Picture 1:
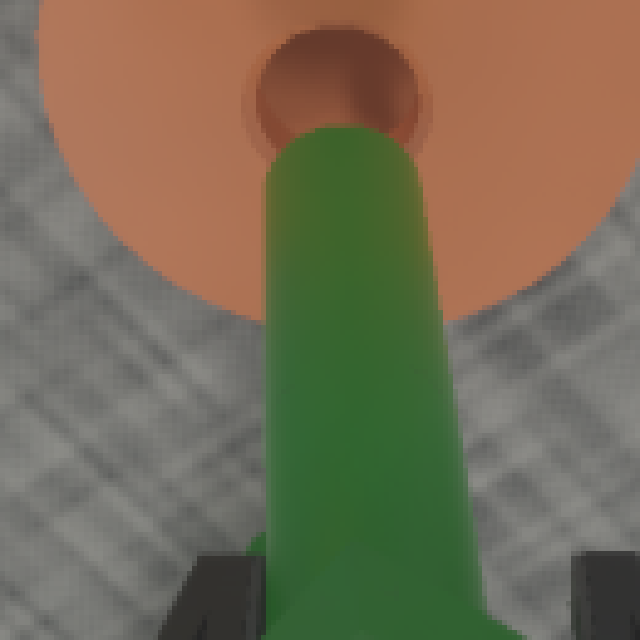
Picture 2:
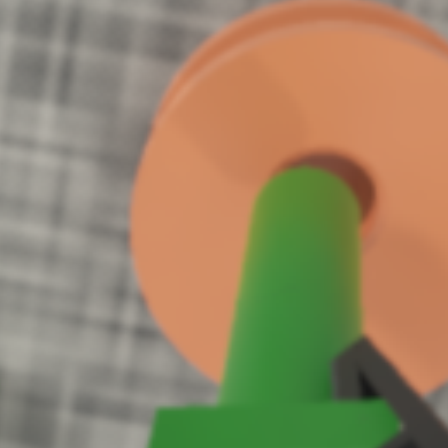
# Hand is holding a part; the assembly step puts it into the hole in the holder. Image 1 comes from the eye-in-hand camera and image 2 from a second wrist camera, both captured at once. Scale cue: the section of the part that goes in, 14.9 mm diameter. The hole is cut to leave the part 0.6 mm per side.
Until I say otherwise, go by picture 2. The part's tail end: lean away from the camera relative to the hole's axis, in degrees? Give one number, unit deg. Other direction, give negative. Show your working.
If it were straight, the part would be seen about 19° from end-on
It's seen about 22° from end-on
Its tail end leans 22 - 19 = 3° away from the camera, so its leading end points towards the camera
So: 3
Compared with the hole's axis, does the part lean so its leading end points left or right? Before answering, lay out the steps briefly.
Leading end at (305, 219)
50 mm back along its center line: (291, 397)
If it were straight, that would be at (316, 378)
The difference has a component of 26.3 px left
At about 9.81 px/mm, that's 26.3 / 9.81 = 2.7 mm
Its tail end leans asin(2.7 / 50) = 3° that way, so its leading end points right
So: Right
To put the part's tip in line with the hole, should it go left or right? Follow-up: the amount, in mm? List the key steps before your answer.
Leading end at (305, 219), hole at (324, 208)
Gap along the axis ≈ 11.4 mm
Pushed straight in, it lands at (303, 193)
Its miss has a component of 18.9 px left
Scale that way ≈ 6.96 px/mm
Offset = 18.9 / 6.96 = 2.7 mm
So: Right, 2.7 mm
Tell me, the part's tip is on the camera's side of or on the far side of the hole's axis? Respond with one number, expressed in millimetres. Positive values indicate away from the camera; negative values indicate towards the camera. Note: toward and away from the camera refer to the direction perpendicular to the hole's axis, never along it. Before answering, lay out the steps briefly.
Picture 2: leading end at (305, 219), hole at (324, 208)
Picture 1: leading end at (342, 197), hole at (337, 108)
Let g be the gap along the axis, d the offset away from picture 2's camera, and s the offset to the right in picture 2
s ≈ -2.7 mm
In picture 2 it looks 1.2 mm out along the axis: 0.32 g + 0.95 d + 0.02 s = 1.2
In picture 1 it looks 8.1 mm out along the axis: 0.43 g - 0.77 d - 0.46 s = 8.1
Solving: g = 11.4 mm, d = -2.5 mm
So: -2.5
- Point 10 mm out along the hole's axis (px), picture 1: (334, 155)
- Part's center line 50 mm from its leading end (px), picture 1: (369, 527)
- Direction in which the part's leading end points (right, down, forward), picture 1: [-0.06, -0.53, 0.84]
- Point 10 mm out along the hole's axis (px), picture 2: (326, 231)
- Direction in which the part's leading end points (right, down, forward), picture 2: [0.06, -0.29, 0.95]
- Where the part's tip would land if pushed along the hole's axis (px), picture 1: (346, 141)
